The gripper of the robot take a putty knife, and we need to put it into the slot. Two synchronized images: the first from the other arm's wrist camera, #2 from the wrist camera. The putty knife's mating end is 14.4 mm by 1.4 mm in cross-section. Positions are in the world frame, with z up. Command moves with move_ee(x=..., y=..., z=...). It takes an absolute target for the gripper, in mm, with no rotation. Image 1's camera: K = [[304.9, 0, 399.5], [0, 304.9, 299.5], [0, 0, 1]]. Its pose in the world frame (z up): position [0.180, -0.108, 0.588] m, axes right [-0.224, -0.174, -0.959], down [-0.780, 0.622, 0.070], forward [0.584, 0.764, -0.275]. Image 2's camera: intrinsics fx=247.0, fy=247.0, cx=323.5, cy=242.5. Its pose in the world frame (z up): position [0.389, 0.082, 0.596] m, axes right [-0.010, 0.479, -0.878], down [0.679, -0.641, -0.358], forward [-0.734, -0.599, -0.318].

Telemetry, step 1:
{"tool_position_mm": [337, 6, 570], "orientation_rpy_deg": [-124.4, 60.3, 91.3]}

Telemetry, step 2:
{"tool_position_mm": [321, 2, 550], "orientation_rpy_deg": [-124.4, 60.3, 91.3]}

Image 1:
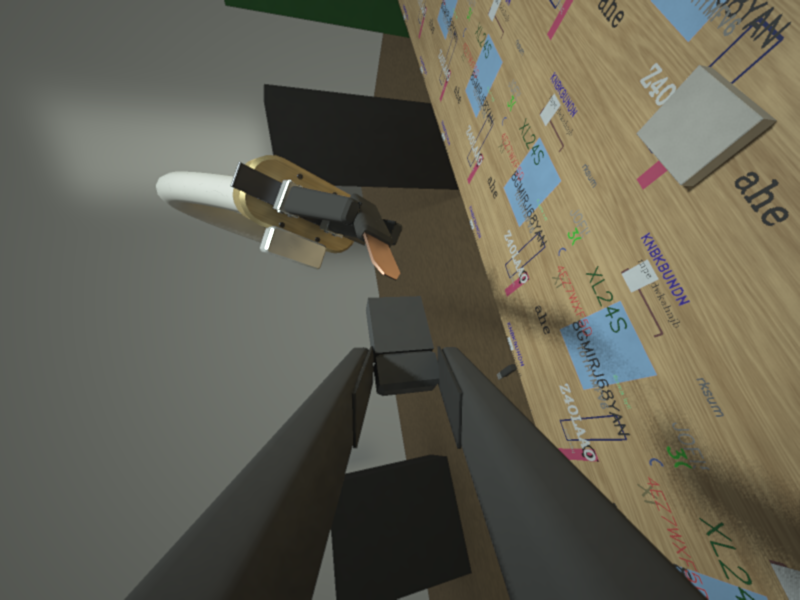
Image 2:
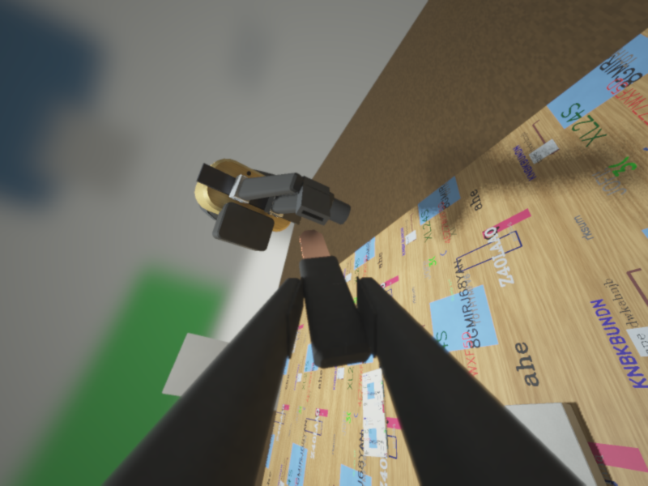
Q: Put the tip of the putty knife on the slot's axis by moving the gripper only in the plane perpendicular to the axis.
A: move_ee(x=321, y=6, z=550)
